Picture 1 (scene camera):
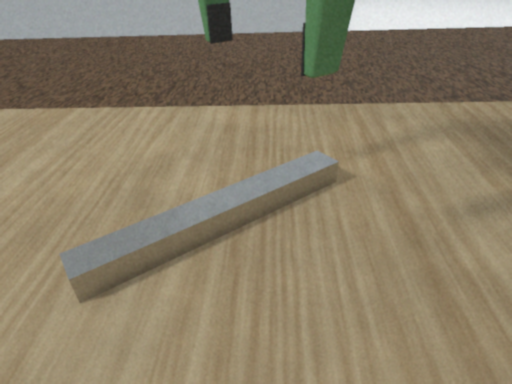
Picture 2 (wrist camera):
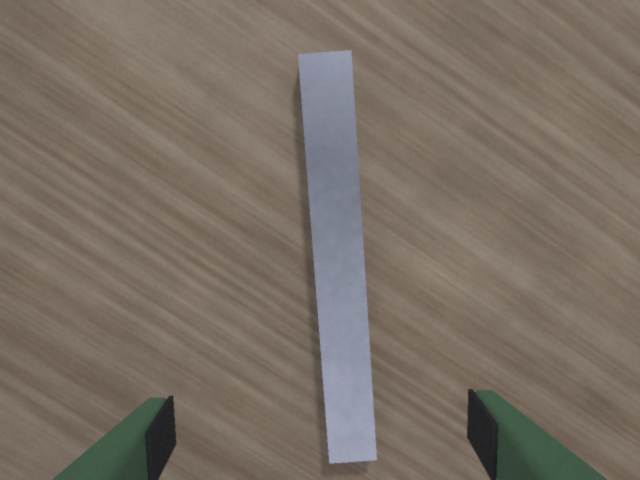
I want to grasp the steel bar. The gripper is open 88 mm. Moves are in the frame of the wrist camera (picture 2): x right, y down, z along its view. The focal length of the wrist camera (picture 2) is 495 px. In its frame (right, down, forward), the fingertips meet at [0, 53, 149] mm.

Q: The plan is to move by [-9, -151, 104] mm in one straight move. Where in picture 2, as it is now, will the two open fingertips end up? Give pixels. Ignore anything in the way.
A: [217, 49] and [390, 46]

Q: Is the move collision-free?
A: No.

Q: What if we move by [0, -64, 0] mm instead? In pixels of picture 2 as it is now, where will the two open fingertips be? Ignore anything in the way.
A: [175, 208] and [467, 202]
